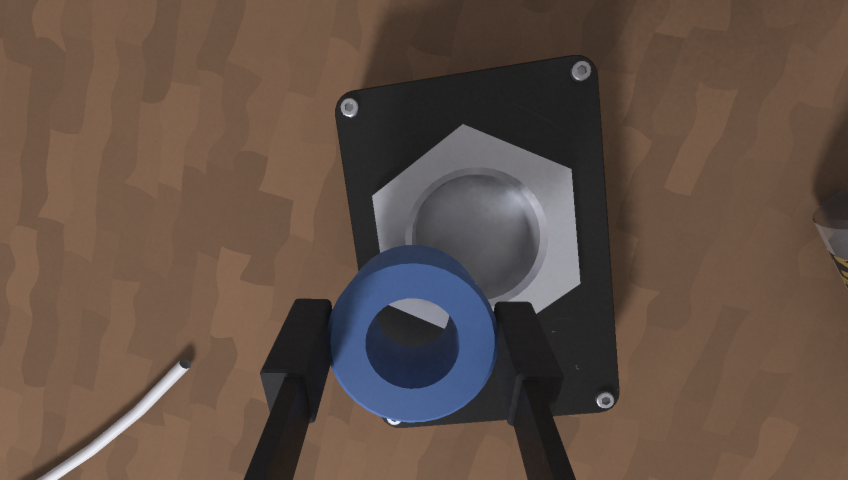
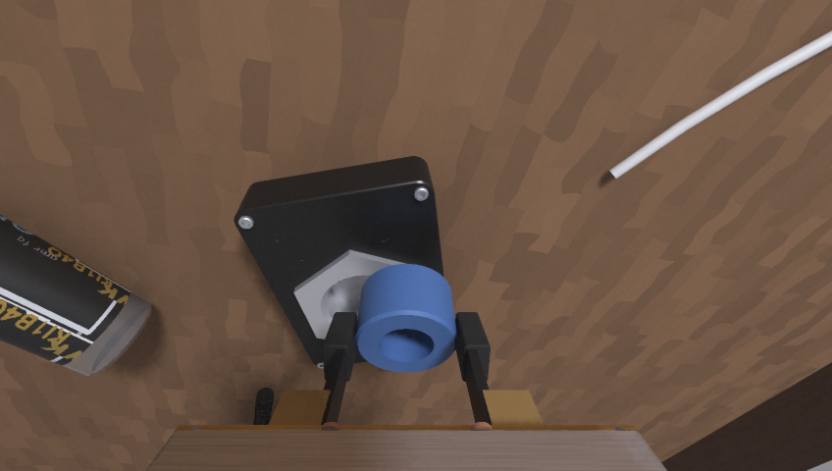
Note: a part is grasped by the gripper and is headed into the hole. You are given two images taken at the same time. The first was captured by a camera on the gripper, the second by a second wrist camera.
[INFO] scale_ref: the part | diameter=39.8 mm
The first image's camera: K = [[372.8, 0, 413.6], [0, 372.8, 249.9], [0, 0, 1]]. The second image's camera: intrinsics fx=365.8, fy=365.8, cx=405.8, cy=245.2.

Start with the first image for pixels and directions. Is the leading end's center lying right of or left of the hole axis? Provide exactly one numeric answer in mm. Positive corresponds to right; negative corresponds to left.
-19.1

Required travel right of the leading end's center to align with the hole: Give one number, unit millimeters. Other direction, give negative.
19.1

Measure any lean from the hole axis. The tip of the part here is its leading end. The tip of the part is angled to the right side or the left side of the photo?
It is angled to the left side.

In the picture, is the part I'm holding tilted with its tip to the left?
Yes

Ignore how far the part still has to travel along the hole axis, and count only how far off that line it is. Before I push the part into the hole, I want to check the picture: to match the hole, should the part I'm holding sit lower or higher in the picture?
higher
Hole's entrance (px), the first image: [475, 239]
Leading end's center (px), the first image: [412, 311]
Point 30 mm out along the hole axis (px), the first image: [487, 252]
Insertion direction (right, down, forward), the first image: [0.07, -0.13, 0.99]
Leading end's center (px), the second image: [406, 297]
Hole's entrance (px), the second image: [366, 307]
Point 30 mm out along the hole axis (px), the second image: [366, 360]
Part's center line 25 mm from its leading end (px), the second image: [406, 345]
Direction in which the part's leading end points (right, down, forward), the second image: [0.00, -0.64, 0.77]
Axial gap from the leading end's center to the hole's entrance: 13.0 mm
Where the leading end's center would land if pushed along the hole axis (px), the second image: [404, 276]
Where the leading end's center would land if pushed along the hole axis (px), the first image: [415, 300]

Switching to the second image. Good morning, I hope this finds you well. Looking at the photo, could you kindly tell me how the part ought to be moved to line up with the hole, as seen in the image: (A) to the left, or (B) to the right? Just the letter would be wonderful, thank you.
A

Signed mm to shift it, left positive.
18.6 mm
